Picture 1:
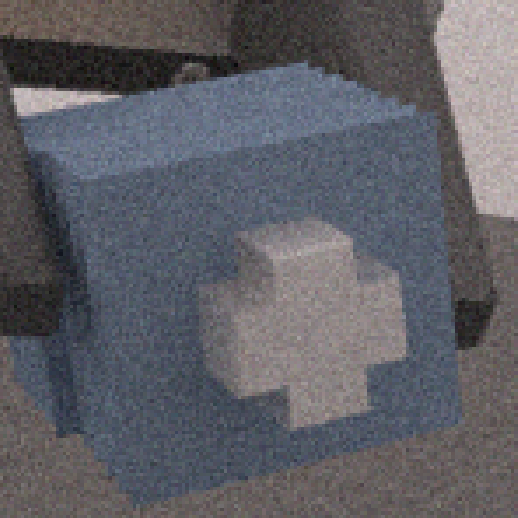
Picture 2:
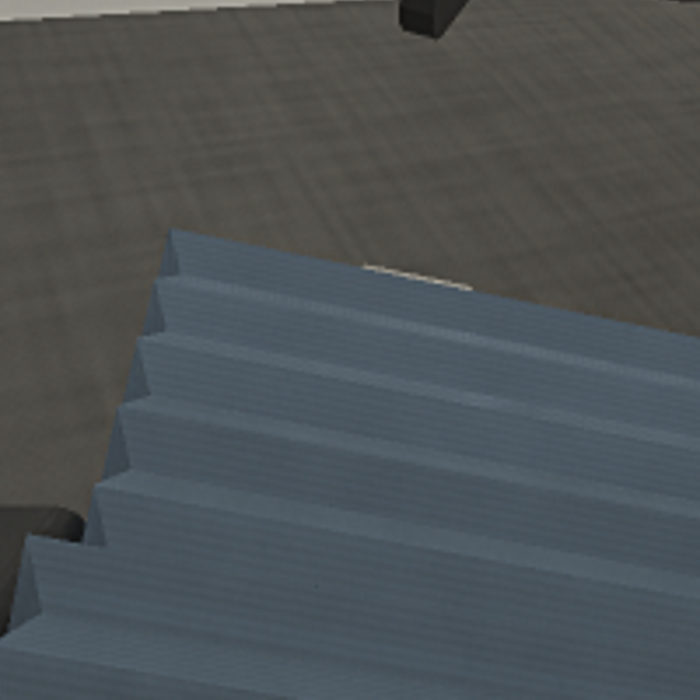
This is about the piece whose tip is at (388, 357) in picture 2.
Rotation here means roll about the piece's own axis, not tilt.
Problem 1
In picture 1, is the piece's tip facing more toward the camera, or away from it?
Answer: Toward
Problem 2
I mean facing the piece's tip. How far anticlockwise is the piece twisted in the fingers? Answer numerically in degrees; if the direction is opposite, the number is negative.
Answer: 15
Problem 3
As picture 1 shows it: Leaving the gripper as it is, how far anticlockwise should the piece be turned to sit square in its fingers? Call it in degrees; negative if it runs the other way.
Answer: -15
